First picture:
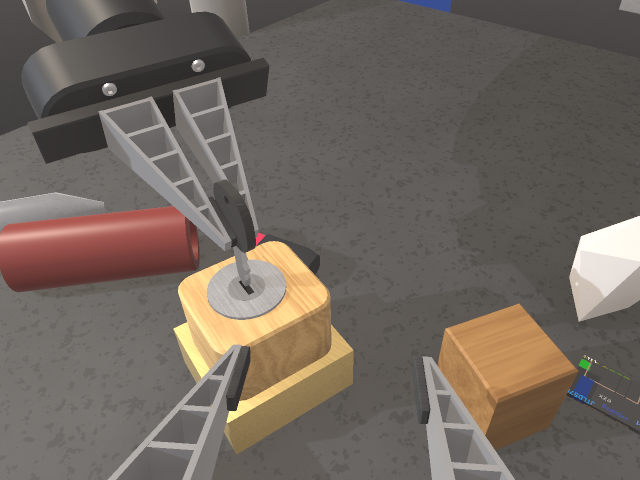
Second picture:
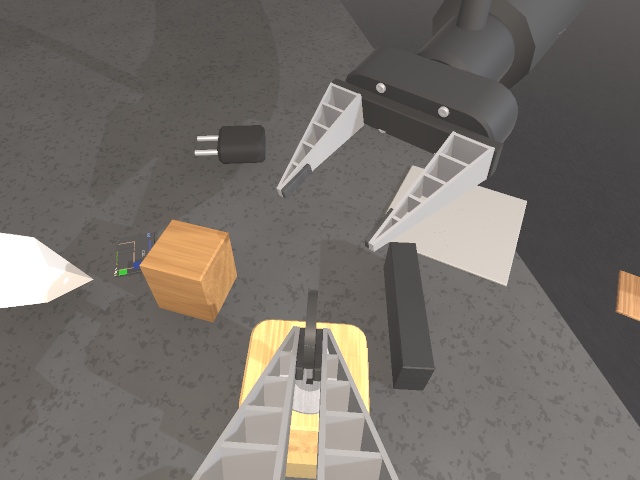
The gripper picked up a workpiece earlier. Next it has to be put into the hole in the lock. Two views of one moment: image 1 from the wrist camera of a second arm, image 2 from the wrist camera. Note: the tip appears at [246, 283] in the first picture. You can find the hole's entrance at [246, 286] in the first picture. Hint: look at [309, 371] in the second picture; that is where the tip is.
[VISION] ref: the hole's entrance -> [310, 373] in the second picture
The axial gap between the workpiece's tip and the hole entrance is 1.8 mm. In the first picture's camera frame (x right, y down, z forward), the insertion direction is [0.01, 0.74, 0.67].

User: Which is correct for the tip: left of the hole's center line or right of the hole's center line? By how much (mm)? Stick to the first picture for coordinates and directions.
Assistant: 0.1 mm right
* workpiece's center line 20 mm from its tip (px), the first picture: [239, 245]
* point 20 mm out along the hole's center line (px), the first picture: [239, 248]
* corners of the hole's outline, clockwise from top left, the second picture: [307, 362], [314, 363], [312, 384], [306, 384]
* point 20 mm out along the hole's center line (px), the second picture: [310, 350]
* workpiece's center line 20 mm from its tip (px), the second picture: [310, 347]
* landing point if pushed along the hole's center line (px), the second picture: [309, 373]
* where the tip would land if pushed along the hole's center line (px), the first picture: [246, 286]
